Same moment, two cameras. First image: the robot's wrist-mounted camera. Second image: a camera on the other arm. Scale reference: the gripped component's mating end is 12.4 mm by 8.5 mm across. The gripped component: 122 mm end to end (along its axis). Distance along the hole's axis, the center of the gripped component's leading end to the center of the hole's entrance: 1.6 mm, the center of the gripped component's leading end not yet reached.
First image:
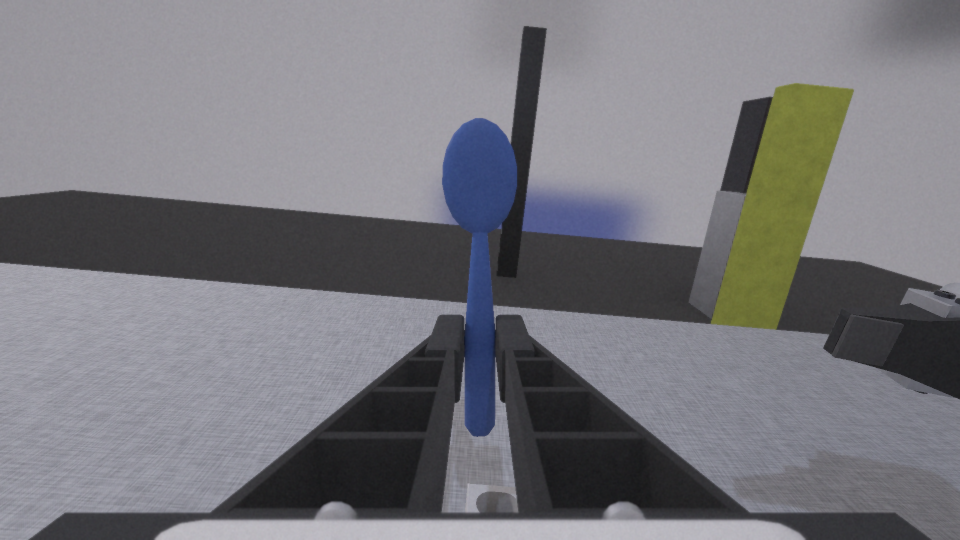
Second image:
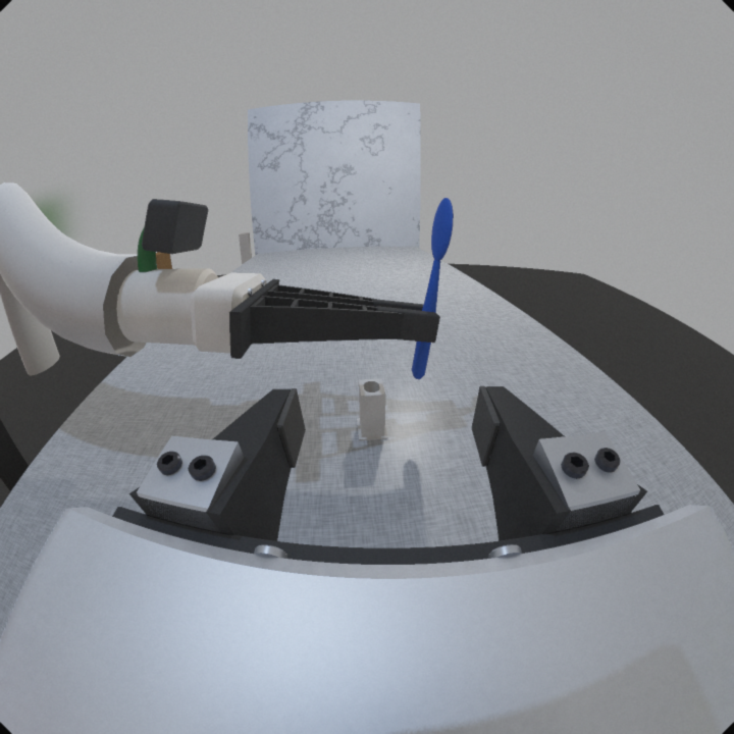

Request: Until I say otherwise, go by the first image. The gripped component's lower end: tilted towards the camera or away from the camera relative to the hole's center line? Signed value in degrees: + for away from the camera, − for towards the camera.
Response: -7.0
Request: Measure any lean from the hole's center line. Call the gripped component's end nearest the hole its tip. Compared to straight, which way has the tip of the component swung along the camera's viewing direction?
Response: Toward the camera
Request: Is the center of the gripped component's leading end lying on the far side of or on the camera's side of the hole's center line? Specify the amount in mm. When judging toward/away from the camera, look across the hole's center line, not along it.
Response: Far side, 32.0 mm
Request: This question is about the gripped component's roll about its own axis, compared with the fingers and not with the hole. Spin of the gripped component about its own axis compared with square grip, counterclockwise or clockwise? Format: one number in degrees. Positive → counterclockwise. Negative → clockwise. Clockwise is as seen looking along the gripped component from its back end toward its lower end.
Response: 6.4
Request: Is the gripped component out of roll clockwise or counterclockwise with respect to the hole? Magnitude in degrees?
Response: Counterclockwise, 6.4°
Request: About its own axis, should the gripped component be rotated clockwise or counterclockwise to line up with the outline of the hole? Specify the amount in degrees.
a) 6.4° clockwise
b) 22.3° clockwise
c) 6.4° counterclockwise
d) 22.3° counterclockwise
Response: a
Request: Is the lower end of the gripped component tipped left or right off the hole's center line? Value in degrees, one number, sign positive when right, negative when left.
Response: 6.0
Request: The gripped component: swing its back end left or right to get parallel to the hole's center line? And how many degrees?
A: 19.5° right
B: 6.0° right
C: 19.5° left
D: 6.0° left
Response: B
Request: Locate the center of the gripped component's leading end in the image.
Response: (480, 433)
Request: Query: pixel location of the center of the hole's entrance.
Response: (497, 504)
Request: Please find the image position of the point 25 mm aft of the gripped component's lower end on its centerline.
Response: (480, 374)
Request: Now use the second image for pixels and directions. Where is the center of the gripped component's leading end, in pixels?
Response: (417, 377)
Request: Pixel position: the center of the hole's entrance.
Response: (371, 386)
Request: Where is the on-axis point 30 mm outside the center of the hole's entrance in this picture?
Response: (371, 346)
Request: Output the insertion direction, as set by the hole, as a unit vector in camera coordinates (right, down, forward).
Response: [0.01, 0.87, 0.49]
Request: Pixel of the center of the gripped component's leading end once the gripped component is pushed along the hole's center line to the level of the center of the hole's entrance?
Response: (417, 379)
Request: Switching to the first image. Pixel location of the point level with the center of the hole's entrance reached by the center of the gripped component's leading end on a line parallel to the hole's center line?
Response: (479, 436)
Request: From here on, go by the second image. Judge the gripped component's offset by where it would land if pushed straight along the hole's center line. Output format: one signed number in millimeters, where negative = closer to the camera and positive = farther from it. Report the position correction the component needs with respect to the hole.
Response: -12.1
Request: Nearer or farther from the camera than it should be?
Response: farther
